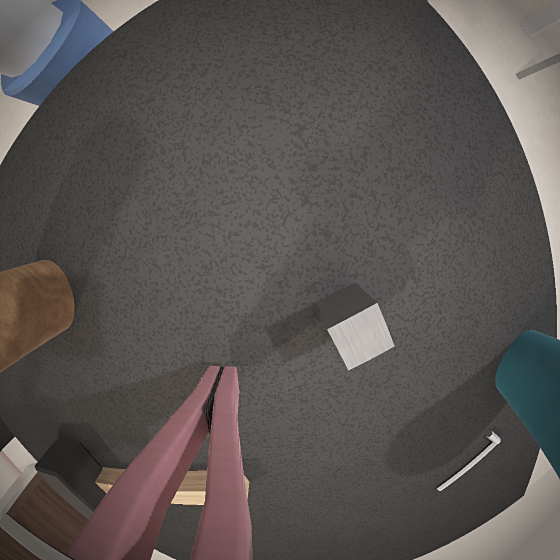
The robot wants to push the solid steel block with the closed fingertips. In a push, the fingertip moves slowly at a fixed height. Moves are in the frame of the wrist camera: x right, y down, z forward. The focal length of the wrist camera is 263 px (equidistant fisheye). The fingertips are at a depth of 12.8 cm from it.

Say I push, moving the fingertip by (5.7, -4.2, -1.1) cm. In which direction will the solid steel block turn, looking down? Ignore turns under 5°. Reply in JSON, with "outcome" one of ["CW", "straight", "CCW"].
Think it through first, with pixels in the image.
The push goes from (224, 380) to (341, 300).
In the image, it goes mostly right.
The center of mass is at (352, 323).
The push's line passes above the center of mass.
Pushing right, above the center of mass, turns it clockwise.
Answer: {"outcome": "CW"}
